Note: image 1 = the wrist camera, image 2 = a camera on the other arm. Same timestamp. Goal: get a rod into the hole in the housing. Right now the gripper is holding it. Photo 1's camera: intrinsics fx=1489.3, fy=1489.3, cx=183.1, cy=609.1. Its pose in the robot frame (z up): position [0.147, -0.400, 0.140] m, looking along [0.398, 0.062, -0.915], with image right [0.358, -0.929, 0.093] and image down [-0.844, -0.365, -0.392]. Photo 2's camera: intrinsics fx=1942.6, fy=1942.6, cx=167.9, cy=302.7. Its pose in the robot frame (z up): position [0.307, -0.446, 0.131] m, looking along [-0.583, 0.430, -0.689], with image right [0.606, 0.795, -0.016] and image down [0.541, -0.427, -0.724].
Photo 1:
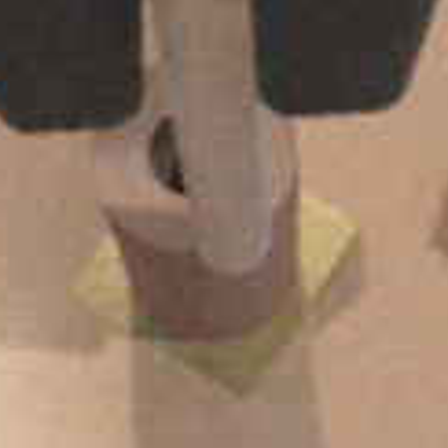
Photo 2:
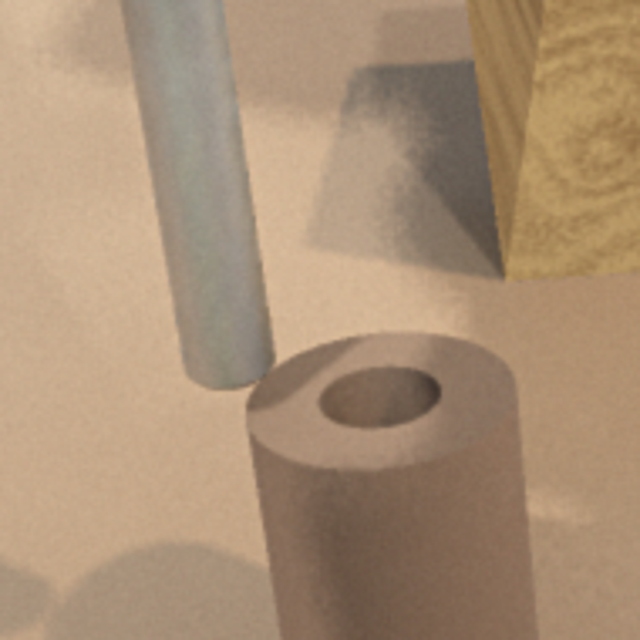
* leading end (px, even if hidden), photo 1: [233, 241]
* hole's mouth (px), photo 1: [194, 151]
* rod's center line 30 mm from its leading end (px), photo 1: [212, 82]
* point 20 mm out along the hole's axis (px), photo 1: [175, 43]
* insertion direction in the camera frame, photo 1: [0.08, 0.13, 0.99]
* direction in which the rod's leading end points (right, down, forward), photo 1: [0.08, 0.13, 0.99]
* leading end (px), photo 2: [231, 373]
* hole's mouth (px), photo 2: [379, 396]
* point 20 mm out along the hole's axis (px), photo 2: [347, 138]
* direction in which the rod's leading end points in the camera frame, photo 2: [0.15, 0.88, 0.44]
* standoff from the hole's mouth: 2 mm
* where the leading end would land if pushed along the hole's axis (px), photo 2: [236, 401]
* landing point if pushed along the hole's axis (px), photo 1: [235, 251]
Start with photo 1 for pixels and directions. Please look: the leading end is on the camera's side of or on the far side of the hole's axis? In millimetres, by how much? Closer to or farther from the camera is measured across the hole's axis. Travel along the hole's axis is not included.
camera's side, 10 mm
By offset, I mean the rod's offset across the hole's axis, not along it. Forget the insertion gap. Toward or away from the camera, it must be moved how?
Away from the camera
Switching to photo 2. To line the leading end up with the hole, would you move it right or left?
right
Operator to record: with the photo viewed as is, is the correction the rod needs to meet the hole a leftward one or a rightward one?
Rightward
